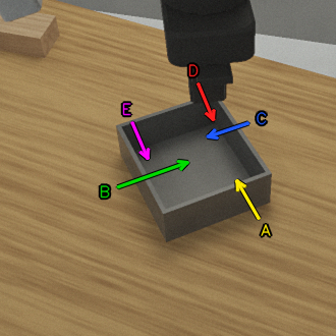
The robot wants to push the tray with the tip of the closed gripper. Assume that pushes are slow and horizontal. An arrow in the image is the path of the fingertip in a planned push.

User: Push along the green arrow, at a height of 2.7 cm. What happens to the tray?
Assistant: It slides along with almost no turn.
